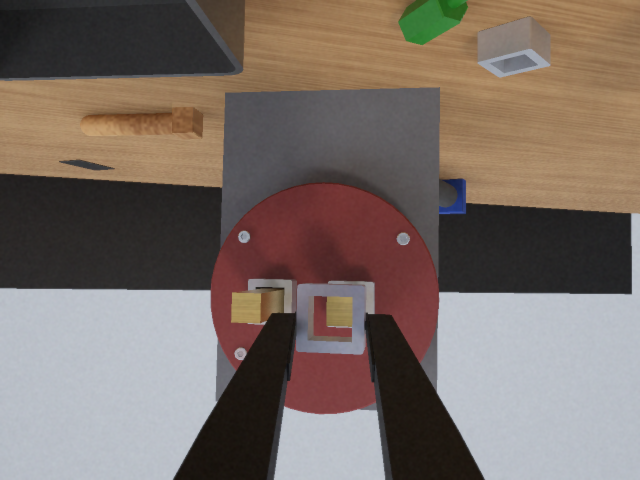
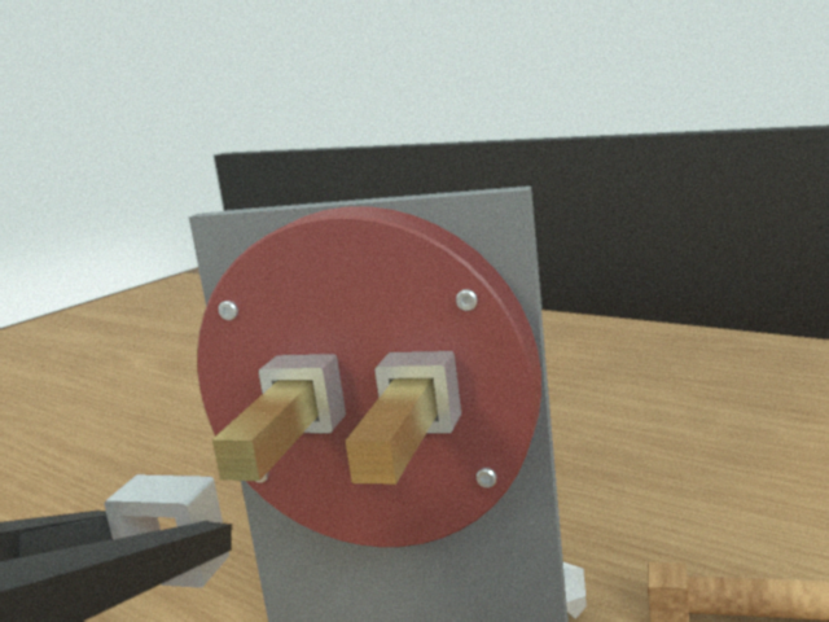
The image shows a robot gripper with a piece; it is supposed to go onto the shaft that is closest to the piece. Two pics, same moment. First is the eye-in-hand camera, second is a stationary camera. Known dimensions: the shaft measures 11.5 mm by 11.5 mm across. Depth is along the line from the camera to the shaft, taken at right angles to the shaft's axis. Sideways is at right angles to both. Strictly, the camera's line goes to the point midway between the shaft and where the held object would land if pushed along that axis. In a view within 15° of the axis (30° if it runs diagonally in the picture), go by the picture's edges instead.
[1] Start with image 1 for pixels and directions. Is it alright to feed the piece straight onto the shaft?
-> Yes. It's lined up and straight, so guide it straight on.
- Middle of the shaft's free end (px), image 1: [341, 311]
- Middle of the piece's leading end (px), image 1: [334, 315]
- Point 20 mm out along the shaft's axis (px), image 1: [335, 315]
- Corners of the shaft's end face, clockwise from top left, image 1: [326, 295], [357, 296], [356, 327], [326, 325]
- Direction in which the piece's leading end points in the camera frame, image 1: [0.13, 0.06, 0.99]
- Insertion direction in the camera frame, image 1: [0.14, 0.06, 0.99]
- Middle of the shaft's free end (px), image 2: [235, 460]
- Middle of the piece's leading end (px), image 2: [182, 515]
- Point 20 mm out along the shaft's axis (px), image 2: [197, 498]
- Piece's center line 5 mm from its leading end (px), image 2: [171, 527]
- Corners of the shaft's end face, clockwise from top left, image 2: [211, 440], [252, 440], [259, 480], [220, 480]
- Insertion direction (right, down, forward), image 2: [0.27, -0.30, 0.92]
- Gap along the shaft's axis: 26.8 mm
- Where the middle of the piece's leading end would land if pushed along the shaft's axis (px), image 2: [235, 462]
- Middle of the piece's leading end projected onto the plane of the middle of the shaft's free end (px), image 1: [342, 309]
